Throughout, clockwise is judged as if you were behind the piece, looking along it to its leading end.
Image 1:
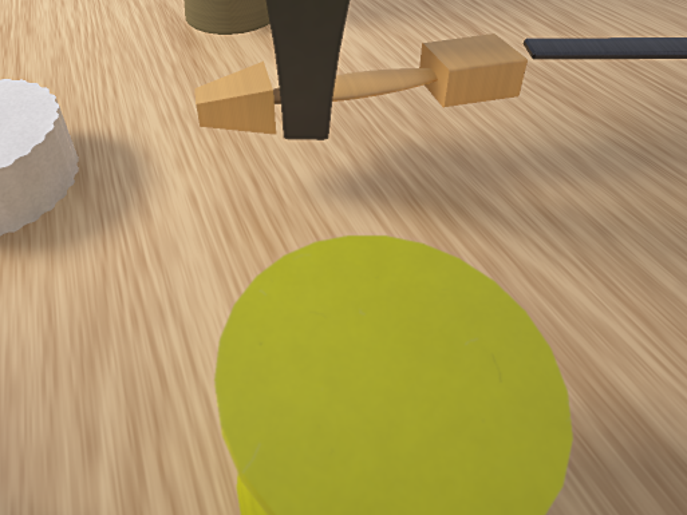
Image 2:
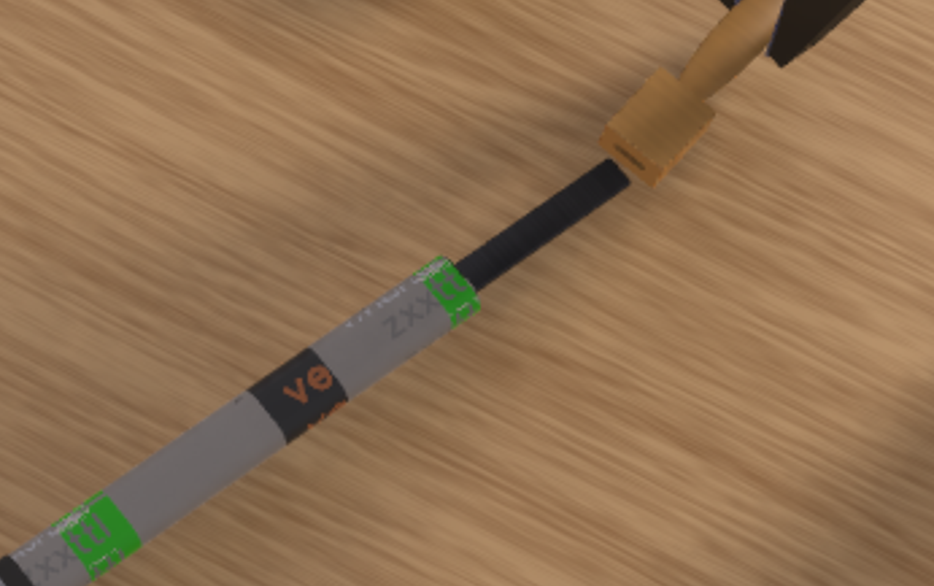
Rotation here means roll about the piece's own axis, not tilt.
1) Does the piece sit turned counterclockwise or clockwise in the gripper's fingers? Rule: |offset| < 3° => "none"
Counterclockwise
